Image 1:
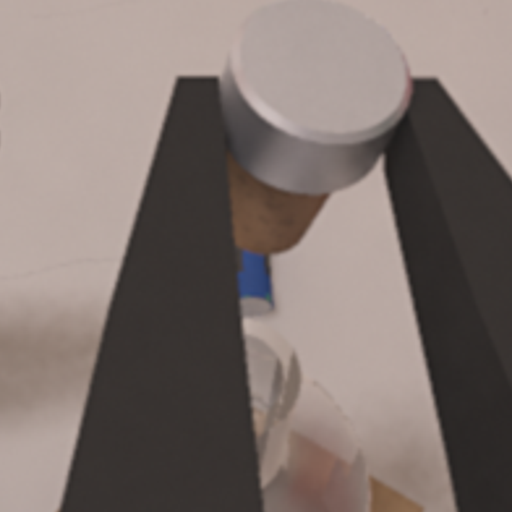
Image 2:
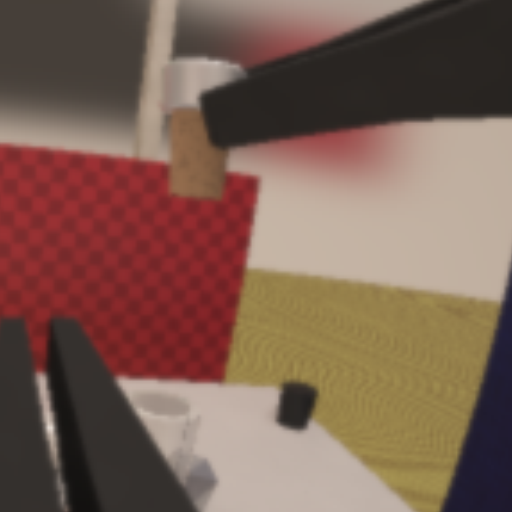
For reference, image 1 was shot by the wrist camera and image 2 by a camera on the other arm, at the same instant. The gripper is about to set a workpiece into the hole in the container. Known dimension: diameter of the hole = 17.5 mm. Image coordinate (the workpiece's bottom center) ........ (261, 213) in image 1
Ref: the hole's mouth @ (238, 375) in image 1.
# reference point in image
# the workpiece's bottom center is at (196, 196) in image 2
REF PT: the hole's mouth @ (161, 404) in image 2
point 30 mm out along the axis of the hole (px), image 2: (178, 307)
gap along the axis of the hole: 61.8 mm
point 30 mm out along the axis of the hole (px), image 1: (248, 306)
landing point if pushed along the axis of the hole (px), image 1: (239, 375)
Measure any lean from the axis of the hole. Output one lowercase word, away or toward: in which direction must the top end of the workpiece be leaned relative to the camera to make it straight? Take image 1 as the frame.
toward
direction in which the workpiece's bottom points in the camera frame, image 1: [-0.18, 0.55, 0.82]
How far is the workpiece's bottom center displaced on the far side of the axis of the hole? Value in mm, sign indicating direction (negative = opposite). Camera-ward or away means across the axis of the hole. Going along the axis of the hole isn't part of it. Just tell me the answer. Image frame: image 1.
0.0
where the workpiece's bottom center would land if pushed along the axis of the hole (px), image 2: (161, 404)
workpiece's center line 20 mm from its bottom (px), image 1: (293, 137)
